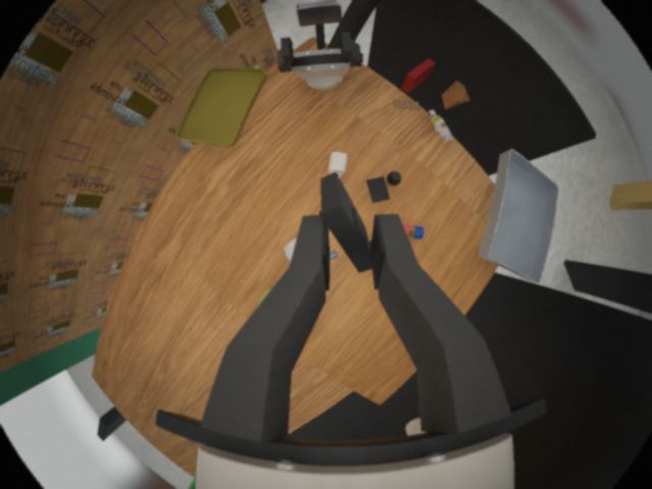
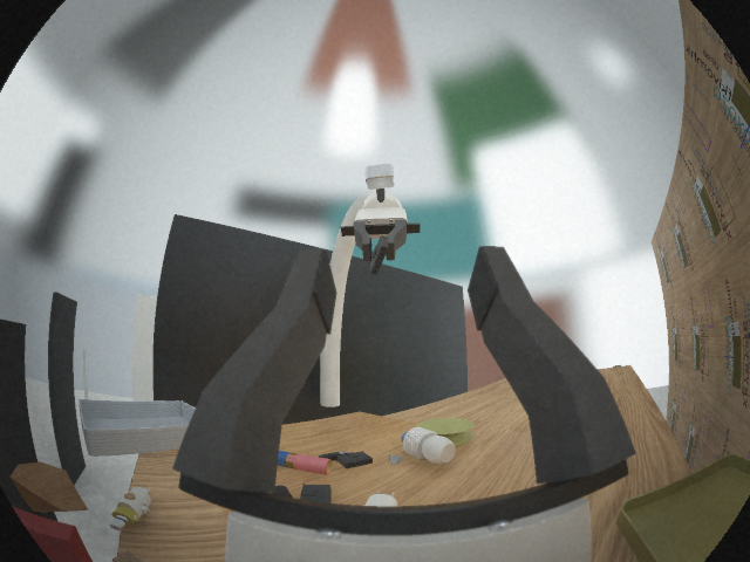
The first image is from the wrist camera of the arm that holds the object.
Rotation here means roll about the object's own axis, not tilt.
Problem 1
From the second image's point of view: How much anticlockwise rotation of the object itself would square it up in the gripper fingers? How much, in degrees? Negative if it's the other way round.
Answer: +24
